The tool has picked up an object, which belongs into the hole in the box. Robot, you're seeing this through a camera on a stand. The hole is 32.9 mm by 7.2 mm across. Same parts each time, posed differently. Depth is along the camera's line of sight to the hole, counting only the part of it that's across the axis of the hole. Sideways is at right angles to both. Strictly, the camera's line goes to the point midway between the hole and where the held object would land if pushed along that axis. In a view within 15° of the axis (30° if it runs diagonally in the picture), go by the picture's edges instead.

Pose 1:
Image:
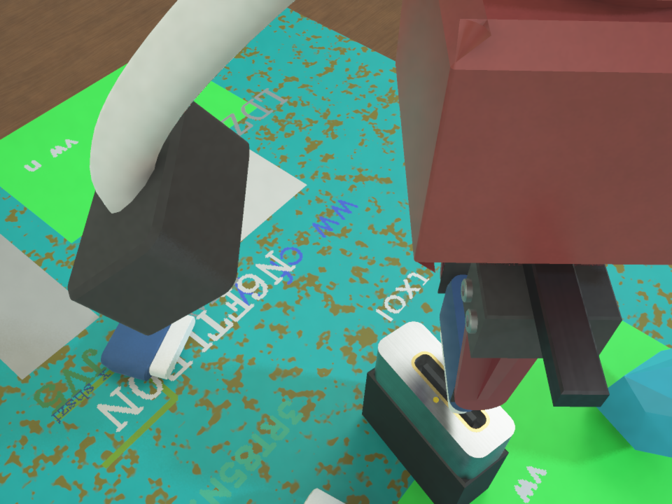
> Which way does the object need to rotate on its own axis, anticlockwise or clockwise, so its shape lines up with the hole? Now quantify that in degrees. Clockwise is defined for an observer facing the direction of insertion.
36° anticlockwise

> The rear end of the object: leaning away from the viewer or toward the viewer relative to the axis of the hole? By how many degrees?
0°

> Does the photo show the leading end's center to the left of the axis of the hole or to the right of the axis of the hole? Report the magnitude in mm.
1 mm left

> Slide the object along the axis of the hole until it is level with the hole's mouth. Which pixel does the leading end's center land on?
(449, 383)

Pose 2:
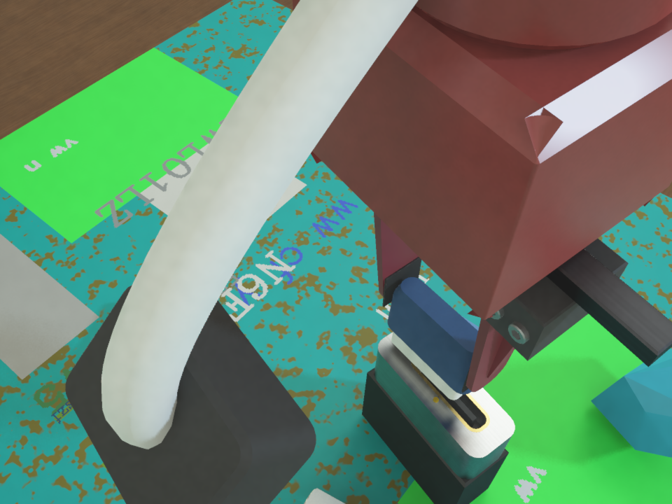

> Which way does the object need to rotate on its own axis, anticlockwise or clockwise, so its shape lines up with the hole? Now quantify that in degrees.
3° clockwise

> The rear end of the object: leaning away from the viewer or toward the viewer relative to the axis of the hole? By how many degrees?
5° away

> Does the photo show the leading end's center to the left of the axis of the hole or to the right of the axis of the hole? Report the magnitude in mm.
10 mm left

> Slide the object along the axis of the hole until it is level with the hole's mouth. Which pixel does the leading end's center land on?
(425, 369)

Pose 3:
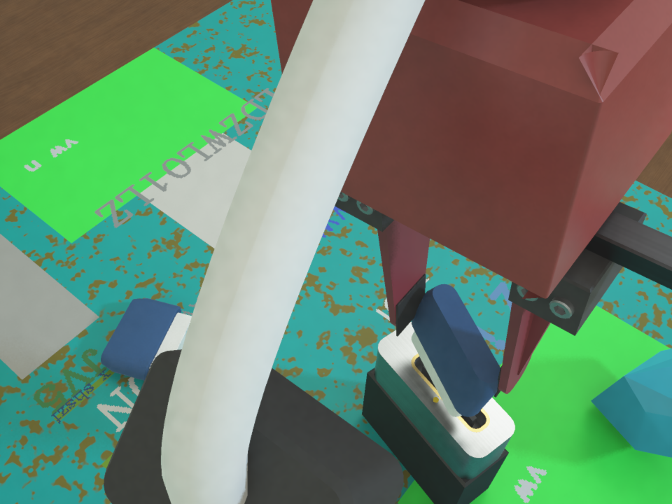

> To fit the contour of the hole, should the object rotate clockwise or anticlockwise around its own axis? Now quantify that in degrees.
13° anticlockwise

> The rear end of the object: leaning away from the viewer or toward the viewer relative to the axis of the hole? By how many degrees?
0°

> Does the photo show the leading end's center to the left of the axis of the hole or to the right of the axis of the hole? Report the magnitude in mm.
6 mm left

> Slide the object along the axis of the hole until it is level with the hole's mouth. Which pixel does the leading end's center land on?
(434, 384)

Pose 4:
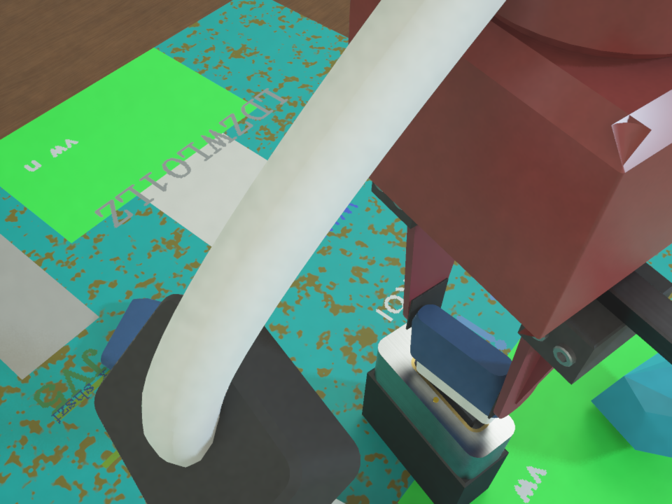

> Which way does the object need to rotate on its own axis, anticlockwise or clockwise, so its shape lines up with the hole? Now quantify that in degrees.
7° clockwise

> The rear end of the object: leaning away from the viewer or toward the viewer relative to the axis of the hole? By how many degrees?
3° away

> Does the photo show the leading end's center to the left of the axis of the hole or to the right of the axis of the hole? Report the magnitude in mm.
2 mm right

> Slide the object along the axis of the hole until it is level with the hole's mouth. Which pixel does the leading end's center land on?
(453, 394)

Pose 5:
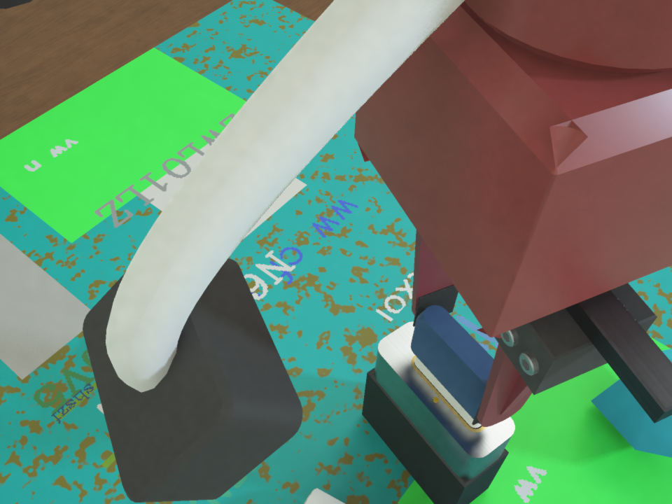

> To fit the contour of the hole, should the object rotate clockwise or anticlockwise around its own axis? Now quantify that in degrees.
0°

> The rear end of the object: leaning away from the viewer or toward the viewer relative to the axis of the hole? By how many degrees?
0°

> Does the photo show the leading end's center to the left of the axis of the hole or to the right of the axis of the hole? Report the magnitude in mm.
0 mm

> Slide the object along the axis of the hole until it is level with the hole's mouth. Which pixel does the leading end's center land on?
(448, 390)
